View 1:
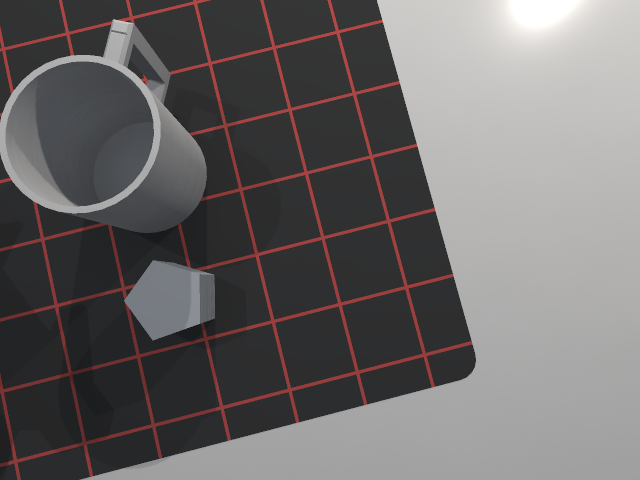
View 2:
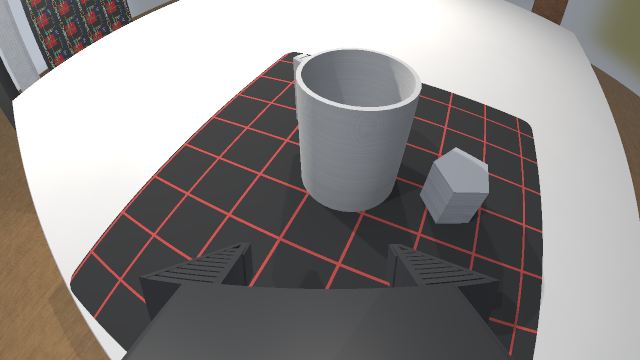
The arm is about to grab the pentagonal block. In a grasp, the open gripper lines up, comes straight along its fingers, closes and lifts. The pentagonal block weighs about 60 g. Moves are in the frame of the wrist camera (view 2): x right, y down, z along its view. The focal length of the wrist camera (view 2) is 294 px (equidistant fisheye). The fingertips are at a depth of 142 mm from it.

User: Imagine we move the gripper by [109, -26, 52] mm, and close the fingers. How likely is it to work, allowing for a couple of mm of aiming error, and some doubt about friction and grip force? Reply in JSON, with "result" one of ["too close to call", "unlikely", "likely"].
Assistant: {"result": "too close to call"}
